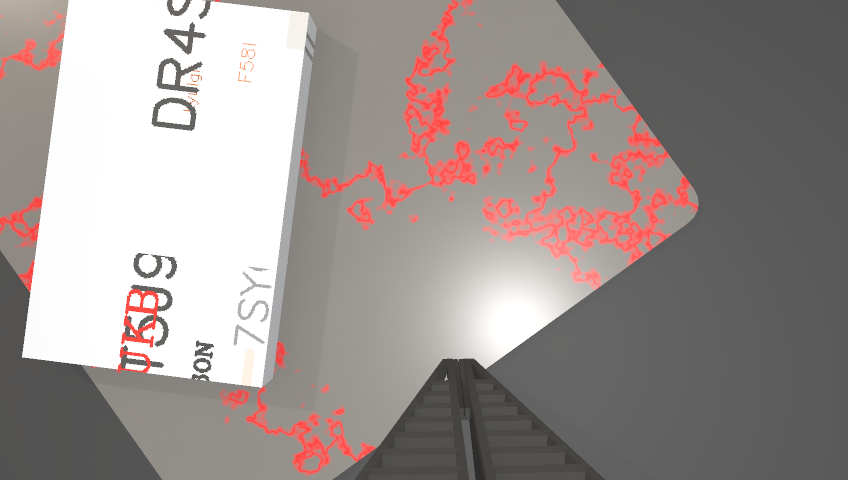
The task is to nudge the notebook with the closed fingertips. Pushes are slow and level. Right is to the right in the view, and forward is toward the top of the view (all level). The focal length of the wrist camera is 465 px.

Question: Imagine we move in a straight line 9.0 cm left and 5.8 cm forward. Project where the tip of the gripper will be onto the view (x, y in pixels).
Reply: (211, 203)

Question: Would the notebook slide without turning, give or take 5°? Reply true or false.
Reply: true

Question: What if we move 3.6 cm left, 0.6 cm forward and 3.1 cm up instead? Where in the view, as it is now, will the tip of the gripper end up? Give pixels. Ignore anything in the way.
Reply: (344, 370)

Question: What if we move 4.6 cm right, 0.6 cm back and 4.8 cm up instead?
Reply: (648, 435)

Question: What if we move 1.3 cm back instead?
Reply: (458, 399)
